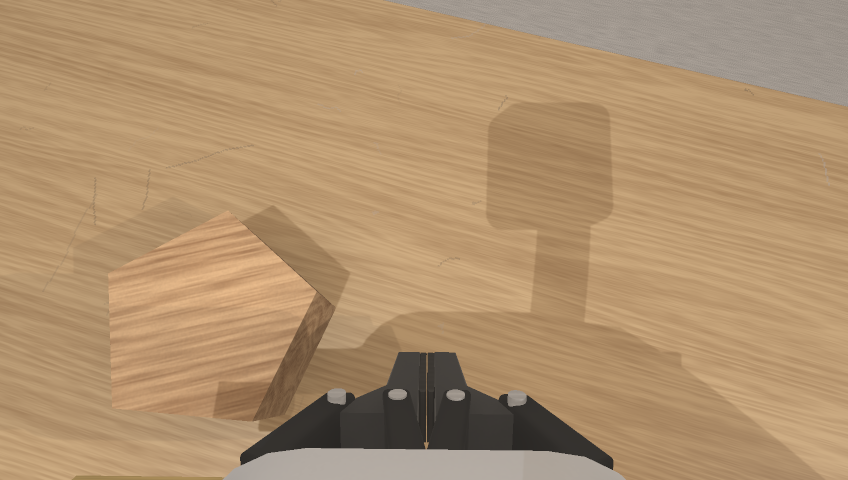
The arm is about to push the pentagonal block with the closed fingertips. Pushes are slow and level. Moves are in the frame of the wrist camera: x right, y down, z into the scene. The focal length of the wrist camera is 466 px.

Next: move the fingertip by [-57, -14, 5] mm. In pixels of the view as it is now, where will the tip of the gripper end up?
[251, 328]

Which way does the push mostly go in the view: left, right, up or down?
left

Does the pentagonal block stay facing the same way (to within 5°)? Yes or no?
Yes
